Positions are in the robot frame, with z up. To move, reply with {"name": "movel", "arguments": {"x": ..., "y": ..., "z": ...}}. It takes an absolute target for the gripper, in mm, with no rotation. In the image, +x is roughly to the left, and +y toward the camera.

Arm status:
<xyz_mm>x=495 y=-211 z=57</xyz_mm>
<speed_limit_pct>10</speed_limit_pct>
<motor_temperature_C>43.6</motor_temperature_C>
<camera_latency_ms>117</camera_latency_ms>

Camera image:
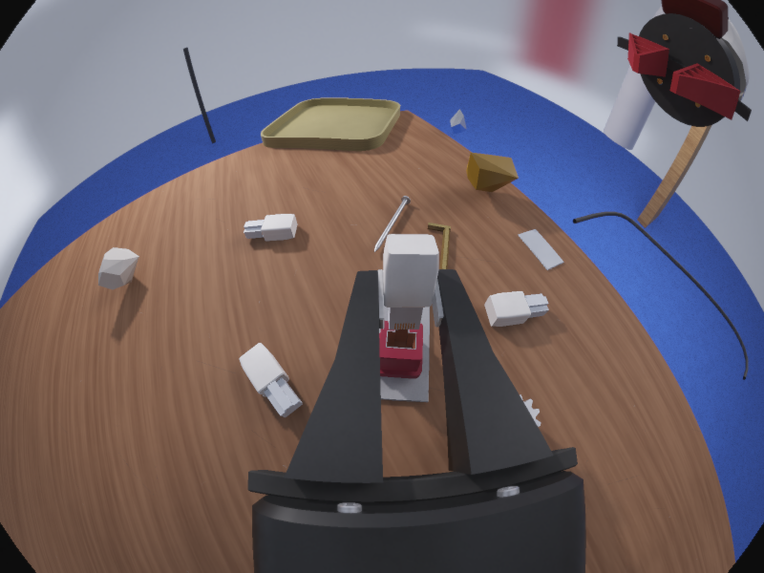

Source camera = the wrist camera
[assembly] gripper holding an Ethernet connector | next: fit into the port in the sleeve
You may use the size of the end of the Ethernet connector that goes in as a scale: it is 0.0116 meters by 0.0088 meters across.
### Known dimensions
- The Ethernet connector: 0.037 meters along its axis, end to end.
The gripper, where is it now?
x=495 y=-211 z=57

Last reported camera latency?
117 ms

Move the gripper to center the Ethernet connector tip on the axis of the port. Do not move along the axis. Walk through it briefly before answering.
Now at x=495 y=-211 z=57
Move by x=0 y=1 z=0
x: 495 + 0 = 495
y: -211 + 1 = -210
z: 57 + 0 = 57
Final answer: {"name": "movel", "arguments": {"x": 495, "y": -210, "z": 57}}
